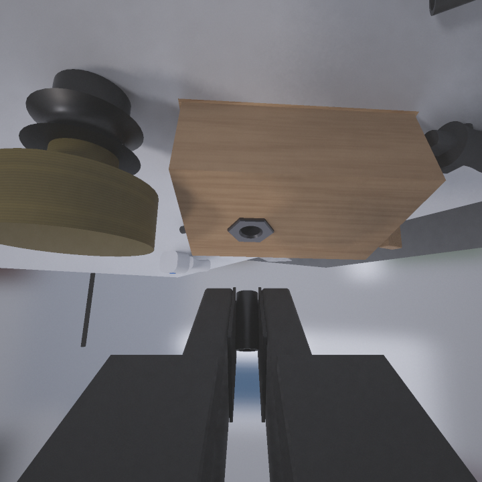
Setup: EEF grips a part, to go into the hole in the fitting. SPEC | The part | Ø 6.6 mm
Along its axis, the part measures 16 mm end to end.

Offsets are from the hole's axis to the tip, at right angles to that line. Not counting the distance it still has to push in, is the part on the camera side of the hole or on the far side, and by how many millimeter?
On the camera side, 2.2 mm.
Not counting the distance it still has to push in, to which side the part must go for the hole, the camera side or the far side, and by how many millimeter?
To the far side, 2.2 mm.
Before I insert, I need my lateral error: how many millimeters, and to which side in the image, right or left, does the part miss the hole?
1.3 mm, left
